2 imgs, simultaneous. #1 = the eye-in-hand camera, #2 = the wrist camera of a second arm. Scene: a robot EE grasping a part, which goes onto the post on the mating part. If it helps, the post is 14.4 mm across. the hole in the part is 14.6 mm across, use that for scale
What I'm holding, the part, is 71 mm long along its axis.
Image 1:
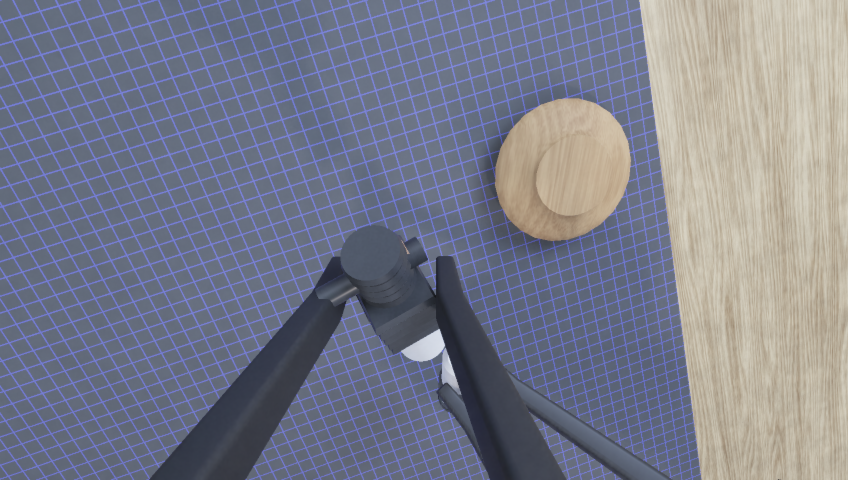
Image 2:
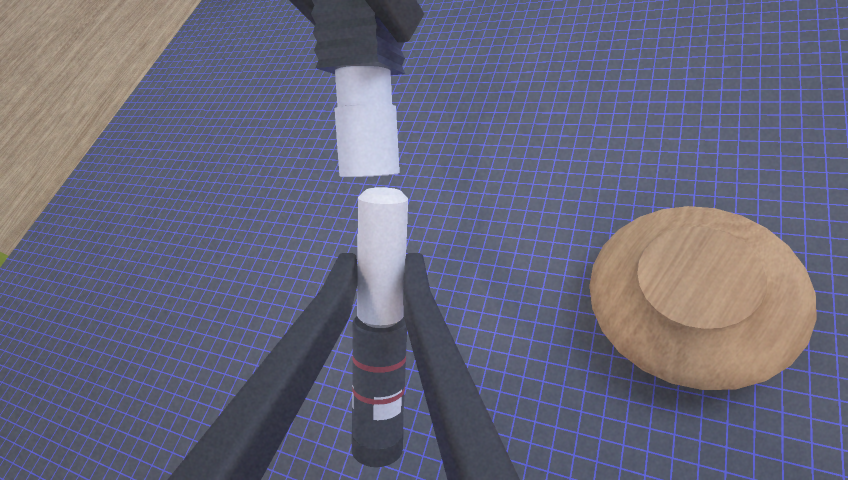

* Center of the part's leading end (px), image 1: x=422, y=336
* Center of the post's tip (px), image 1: x=461, y=356
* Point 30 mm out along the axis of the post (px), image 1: x=466, y=334
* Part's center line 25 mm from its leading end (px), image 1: x=408, y=313
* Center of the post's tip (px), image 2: x=383, y=191
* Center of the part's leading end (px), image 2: x=369, y=175
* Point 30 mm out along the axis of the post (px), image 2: x=386, y=81
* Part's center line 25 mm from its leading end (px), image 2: x=364, y=92
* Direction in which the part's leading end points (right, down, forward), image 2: [0.04, 0.98, 0.17]
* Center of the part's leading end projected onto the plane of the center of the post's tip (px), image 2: x=369, y=180
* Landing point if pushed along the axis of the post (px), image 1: x=422, y=337
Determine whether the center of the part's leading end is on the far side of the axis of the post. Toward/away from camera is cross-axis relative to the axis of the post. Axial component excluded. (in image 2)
Yes
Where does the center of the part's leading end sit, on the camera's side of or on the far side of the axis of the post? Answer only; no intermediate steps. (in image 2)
Far side
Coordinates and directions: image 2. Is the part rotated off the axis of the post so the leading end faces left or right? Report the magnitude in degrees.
5° right
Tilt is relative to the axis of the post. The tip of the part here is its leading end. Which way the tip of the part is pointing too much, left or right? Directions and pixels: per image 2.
It points too much to the right.
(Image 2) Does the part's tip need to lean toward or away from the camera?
It needs to lean away from the camera.
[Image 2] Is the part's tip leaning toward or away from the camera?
It's leaning toward the camera.
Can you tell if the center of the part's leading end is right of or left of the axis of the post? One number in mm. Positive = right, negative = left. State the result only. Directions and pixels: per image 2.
-4
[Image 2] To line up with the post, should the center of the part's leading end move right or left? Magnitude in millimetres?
4 mm right
